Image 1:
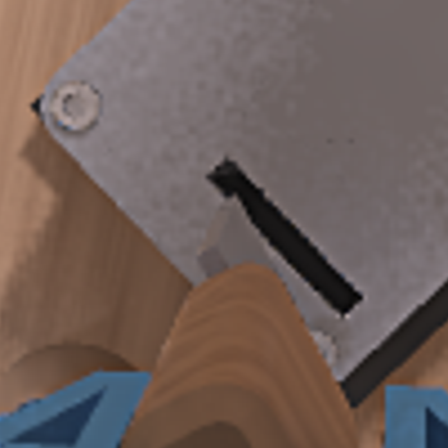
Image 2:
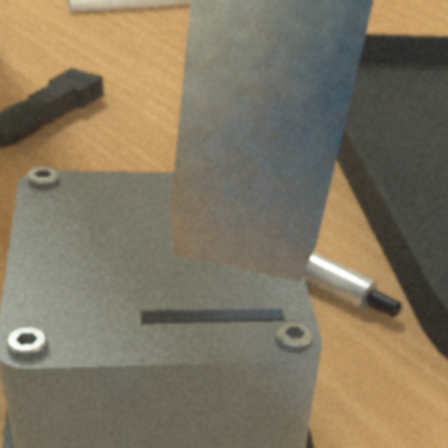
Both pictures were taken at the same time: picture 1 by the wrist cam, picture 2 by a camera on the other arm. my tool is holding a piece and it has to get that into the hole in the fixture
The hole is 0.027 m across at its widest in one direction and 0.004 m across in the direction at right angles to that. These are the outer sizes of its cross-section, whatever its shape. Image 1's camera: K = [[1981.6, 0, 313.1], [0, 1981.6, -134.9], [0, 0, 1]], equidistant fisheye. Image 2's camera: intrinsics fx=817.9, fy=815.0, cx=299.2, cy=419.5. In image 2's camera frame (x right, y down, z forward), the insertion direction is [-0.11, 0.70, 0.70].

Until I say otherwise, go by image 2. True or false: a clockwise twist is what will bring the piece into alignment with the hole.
False

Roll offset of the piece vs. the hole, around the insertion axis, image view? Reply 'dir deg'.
cw 16

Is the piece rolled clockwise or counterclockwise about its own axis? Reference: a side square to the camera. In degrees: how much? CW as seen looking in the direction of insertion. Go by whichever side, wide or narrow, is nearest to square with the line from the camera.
Clockwise, 4°

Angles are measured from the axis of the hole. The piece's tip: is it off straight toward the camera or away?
Toward, by 3°.

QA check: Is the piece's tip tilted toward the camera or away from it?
The tip is tilted 3° toward the camera.

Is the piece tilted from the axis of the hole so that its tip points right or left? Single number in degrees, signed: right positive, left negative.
-5

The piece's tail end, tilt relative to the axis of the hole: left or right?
Right

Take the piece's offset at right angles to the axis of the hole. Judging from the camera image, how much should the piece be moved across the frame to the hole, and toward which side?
4 mm toward the left

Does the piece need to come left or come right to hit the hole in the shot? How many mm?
Left, 4 mm

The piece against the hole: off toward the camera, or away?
toward the camera

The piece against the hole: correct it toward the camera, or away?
away

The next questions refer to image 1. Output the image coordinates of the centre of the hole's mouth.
(285, 237)

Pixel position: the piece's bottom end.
(276, 279)

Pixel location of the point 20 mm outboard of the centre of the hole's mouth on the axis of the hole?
(270, 246)

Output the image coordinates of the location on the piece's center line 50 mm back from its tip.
(271, 333)

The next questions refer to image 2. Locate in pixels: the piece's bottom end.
(237, 266)

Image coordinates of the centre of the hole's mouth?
(213, 315)

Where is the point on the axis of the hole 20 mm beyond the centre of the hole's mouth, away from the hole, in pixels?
(217, 223)

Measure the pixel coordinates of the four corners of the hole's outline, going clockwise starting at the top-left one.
(140, 309), (281, 307), (285, 320), (141, 323)

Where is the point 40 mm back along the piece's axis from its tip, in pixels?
(276, 30)

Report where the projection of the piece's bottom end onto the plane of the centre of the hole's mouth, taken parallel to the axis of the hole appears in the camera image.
(233, 325)

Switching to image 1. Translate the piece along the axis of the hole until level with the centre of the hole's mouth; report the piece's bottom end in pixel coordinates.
(286, 272)

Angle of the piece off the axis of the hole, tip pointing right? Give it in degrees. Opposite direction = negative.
-5

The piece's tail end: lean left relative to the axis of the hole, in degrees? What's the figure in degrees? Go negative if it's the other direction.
-5
